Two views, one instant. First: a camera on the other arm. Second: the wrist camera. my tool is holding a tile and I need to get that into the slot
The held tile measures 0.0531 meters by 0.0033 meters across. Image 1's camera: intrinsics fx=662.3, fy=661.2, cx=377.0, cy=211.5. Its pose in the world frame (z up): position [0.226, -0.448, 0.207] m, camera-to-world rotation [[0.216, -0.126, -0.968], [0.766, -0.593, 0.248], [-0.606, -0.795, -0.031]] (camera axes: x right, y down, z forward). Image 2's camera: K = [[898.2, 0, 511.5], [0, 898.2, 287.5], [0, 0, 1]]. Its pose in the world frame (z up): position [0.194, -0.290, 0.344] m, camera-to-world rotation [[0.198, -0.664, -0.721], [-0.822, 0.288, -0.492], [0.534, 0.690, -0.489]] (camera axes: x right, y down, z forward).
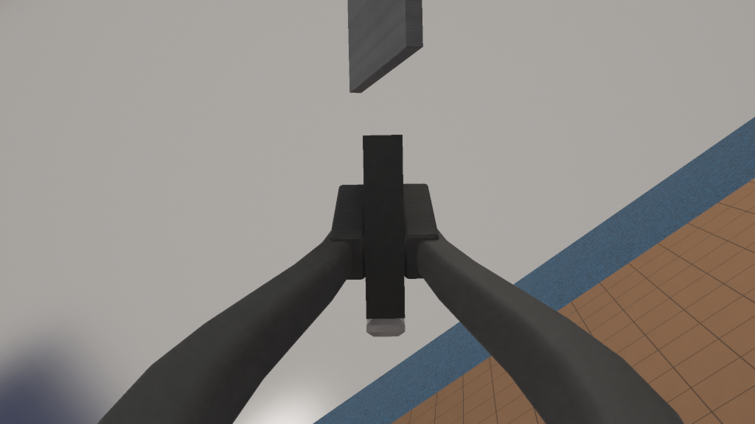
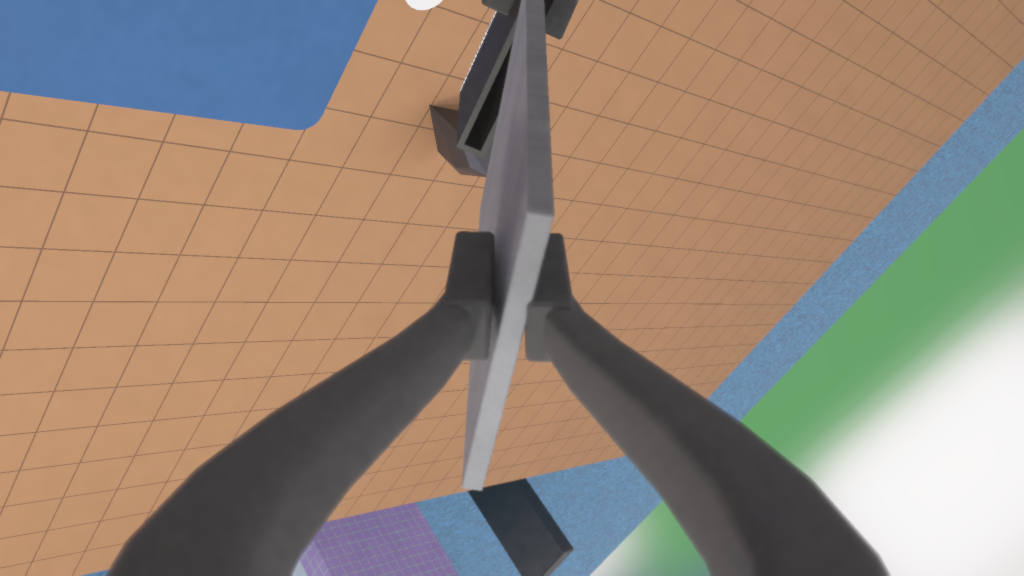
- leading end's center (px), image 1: (380, 74)
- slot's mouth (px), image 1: (382, 136)
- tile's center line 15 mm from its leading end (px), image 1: (378, 7)
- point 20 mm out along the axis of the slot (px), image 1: (381, 41)
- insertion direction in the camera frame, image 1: [0.02, 0.99, 0.11]
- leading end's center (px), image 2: (508, 103)
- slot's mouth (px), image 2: (522, 42)
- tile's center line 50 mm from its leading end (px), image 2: (505, 247)
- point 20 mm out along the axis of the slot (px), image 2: (526, 77)
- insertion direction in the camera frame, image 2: [-0.02, -0.56, 0.83]
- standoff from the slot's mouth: 14.0 mm
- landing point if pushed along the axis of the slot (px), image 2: (507, 77)
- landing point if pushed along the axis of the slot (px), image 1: (381, 136)
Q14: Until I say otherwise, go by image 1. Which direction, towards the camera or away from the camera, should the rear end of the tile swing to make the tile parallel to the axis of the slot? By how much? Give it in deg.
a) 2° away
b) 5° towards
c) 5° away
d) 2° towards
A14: b
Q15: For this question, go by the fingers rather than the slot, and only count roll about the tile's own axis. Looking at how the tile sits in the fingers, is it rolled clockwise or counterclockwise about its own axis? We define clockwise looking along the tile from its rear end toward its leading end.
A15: clockwise
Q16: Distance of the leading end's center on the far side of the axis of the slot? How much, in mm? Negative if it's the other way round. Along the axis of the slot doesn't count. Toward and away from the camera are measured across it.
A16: 8.5
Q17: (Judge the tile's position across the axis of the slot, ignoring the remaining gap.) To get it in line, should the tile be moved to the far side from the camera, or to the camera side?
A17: To the camera side, 8.5 mm.
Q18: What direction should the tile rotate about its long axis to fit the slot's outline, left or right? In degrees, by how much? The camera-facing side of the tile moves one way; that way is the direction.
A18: left, 14°
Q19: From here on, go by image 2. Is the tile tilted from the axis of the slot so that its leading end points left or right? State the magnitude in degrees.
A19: right, 2°
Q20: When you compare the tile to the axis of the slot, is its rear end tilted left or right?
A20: left
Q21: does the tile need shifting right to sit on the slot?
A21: yes
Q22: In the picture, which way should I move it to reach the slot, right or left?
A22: right
